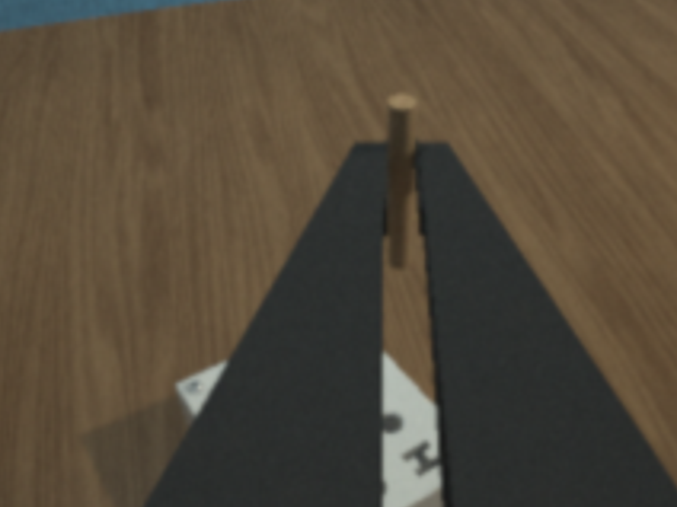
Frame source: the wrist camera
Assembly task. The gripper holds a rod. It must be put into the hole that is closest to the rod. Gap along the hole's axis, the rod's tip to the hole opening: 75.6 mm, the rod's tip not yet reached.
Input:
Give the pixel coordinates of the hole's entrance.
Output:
(390, 422)
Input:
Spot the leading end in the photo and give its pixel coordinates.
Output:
(399, 261)
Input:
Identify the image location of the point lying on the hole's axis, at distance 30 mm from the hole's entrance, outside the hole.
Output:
(390, 367)
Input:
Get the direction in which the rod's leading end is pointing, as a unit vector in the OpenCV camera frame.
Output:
[0.00, 0.86, 0.51]
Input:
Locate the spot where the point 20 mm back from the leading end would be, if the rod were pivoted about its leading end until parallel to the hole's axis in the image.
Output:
(400, 202)
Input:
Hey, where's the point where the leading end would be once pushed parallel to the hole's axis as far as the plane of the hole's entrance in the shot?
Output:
(396, 424)
